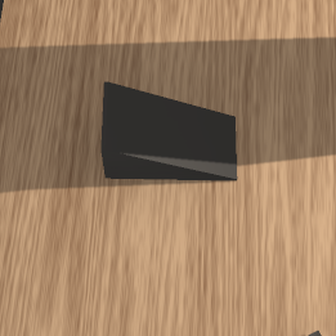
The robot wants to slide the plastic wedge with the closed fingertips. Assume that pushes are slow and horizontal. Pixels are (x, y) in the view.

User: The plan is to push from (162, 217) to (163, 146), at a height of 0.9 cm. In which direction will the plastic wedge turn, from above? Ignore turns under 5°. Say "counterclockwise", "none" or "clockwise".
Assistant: counterclockwise
